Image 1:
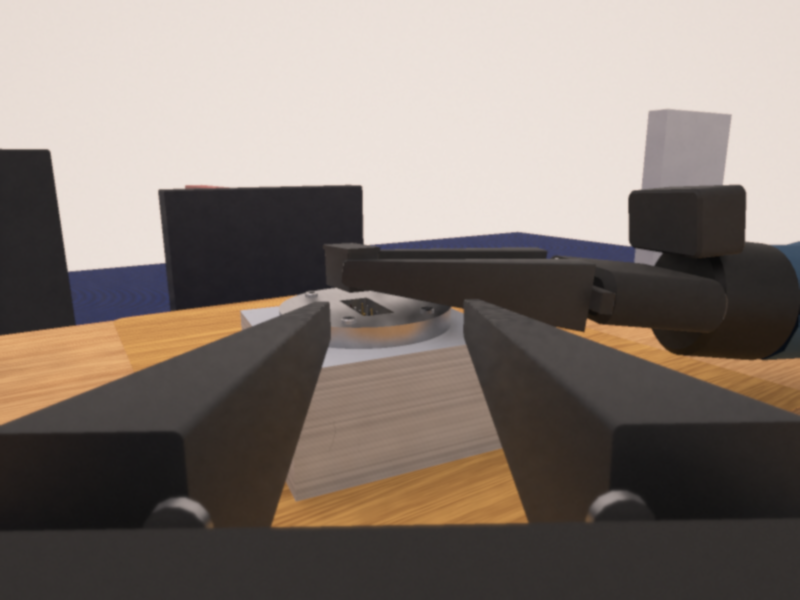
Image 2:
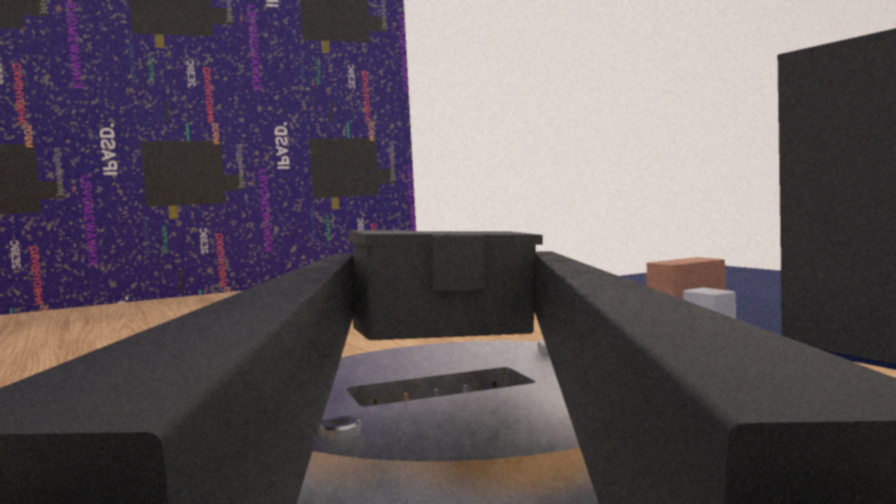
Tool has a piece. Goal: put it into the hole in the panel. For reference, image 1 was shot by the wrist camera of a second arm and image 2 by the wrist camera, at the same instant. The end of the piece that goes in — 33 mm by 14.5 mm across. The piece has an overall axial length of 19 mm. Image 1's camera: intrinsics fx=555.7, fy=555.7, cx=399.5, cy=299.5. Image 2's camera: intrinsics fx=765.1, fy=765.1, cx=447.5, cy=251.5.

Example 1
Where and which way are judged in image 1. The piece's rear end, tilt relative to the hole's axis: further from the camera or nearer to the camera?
Further

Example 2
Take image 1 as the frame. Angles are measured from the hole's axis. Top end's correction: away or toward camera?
toward

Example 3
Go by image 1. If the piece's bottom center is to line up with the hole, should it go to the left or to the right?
Right

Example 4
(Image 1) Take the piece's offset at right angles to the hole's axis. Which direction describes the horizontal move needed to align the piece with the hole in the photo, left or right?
Right

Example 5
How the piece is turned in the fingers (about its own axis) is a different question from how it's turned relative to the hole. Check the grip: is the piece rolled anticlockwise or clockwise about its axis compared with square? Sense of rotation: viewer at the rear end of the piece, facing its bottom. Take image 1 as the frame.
Anticlockwise

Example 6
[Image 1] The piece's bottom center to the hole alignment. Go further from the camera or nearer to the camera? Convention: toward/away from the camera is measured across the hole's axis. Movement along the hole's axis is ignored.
Nearer

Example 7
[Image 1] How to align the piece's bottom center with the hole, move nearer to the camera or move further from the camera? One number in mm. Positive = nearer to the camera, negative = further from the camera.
0.6

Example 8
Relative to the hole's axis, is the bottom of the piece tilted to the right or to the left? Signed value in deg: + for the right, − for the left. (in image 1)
1
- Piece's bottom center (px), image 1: (351, 287)
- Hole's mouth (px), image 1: (365, 306)
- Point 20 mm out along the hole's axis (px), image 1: (364, 263)
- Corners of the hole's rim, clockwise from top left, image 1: (338, 300), (367, 297), (395, 312), (364, 316)
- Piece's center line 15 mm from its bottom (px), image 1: (350, 254)
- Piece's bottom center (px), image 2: (442, 330)
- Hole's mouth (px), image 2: (440, 385)
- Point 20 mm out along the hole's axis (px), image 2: (434, 278)
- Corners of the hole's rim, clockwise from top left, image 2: (344, 387), (507, 366), (538, 382), (360, 407)
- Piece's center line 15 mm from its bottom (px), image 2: (444, 253)
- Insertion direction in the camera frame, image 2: [0.05, 1.00, 0.08]
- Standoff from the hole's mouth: 9.1 mm
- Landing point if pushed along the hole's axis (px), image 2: (445, 376)
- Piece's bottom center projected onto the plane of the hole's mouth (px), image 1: (352, 306)

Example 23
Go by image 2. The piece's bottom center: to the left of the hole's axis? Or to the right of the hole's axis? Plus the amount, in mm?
Right, 1.0 mm

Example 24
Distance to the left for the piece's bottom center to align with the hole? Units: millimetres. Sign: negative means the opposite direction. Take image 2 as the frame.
1.0

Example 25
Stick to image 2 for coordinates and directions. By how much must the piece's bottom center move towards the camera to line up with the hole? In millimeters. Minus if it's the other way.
6.1
